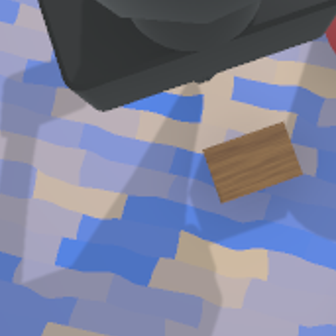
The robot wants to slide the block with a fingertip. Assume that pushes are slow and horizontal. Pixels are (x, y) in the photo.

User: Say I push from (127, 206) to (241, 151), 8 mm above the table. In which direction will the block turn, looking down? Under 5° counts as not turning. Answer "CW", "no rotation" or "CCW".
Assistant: CW
